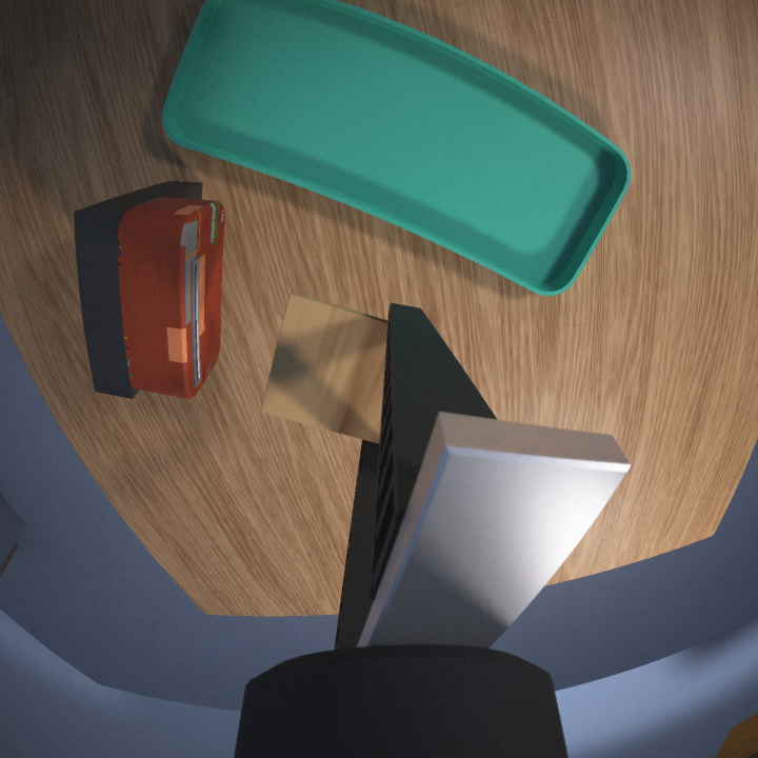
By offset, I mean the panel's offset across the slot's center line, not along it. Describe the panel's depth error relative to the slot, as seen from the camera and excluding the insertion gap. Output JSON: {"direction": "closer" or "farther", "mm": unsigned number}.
{"direction": "closer", "mm": 11.4}
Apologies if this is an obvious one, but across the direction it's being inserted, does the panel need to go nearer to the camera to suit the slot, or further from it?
further
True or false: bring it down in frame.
False
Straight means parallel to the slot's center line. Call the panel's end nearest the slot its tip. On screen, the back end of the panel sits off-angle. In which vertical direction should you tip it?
Up
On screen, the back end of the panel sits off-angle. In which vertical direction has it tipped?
Down
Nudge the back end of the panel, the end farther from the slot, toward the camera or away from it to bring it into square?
Toward the camera
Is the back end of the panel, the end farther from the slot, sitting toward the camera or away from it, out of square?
Away from it
